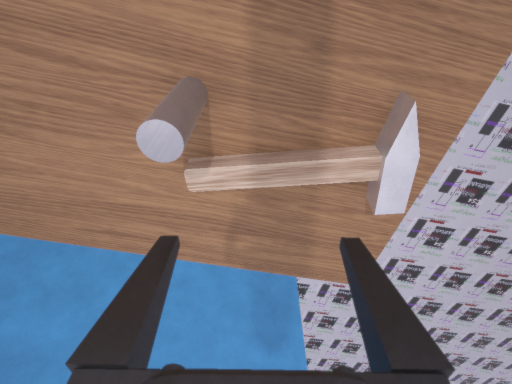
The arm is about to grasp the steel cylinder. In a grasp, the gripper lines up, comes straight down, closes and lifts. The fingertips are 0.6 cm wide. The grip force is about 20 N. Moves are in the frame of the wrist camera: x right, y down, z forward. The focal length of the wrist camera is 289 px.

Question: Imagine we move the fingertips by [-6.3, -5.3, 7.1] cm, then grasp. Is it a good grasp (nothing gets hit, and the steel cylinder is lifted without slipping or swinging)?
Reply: Yes

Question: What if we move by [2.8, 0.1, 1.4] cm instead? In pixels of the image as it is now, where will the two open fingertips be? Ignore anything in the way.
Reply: [252, 236] and [395, 237]

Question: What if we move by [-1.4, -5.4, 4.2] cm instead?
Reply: [173, 125] and [290, 125]

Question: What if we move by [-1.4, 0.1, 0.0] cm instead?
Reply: [143, 242] and [304, 243]

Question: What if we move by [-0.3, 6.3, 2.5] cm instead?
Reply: [187, 363] and [318, 365]
